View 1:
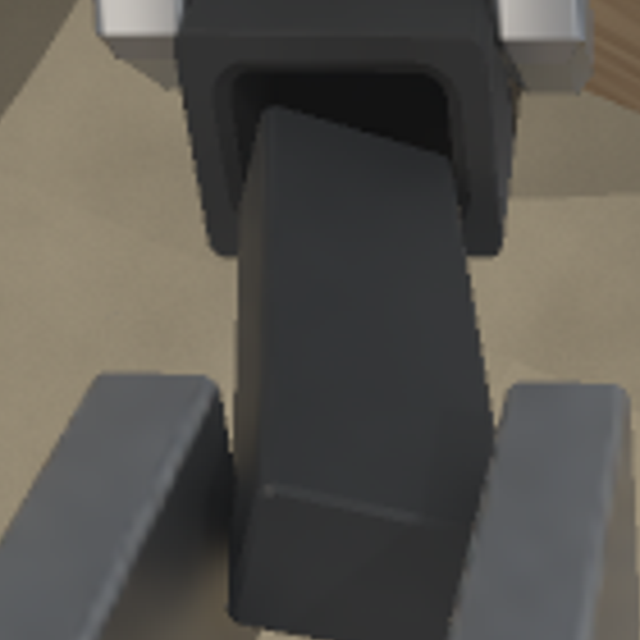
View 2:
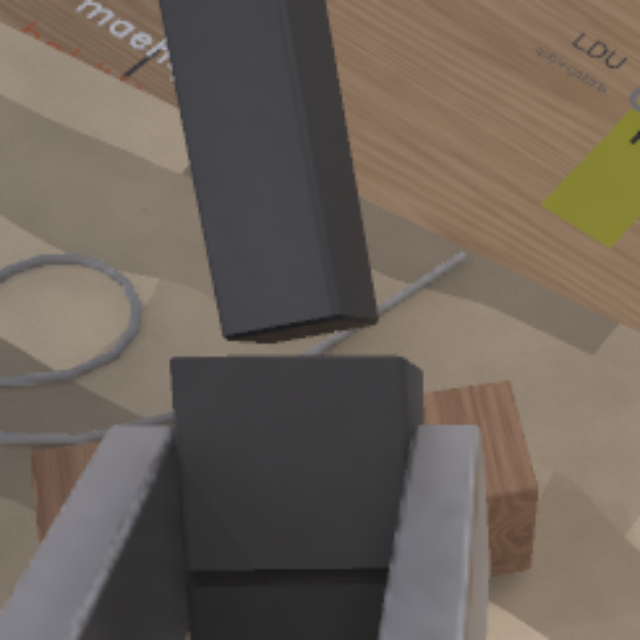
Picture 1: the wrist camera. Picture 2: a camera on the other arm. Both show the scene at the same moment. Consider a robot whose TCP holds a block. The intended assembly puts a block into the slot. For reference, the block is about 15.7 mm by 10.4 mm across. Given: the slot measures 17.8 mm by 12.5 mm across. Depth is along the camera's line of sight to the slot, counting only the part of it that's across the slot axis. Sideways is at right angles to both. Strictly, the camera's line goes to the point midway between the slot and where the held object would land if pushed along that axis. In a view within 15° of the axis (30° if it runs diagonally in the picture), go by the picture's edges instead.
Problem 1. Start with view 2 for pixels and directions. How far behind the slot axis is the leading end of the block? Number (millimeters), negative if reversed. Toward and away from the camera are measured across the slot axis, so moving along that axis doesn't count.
1.8
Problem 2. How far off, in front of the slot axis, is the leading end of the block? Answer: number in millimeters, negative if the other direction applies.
-1.8
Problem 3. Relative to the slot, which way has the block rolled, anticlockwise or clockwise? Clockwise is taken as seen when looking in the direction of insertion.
Clockwise
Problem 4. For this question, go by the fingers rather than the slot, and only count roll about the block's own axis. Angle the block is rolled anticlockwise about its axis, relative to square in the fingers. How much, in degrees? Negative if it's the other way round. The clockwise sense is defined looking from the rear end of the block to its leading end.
-20
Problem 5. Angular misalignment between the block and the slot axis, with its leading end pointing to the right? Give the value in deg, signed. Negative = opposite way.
7
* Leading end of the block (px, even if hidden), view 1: (346, 186)
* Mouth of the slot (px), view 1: (343, 150)
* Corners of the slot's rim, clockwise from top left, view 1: (223, 75), (443, 77), (457, 220), (247, 220)
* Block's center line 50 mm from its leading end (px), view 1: (366, 482)
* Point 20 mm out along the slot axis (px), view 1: (316, 247)
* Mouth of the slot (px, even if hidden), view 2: (304, 362)
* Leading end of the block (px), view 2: (302, 332)
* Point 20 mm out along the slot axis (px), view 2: (295, 179)
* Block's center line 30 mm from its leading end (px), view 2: (253, 56)
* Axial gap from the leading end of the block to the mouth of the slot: 3.5 mm
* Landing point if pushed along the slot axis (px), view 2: (304, 363)
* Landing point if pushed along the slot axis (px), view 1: (350, 170)
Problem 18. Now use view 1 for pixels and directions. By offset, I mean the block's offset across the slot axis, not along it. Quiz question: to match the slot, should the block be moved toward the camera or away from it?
Toward it
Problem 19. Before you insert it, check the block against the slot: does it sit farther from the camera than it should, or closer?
Farther
